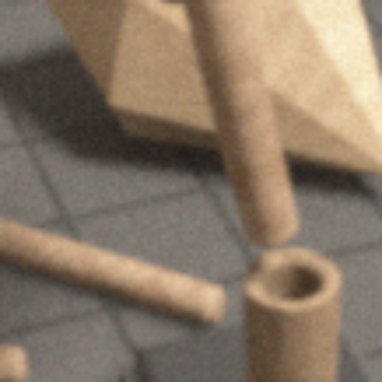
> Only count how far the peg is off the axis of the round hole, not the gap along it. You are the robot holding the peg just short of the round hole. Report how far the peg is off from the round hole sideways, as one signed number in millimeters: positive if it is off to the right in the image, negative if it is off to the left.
-2.6 mm
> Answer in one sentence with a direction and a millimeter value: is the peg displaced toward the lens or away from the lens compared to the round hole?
It is displaced 1.2 mm away from the lens.
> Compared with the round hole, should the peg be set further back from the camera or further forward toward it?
Further forward
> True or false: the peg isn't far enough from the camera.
False
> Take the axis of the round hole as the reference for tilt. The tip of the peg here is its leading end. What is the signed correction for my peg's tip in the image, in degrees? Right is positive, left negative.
-12°
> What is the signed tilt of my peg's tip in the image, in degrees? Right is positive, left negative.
12°
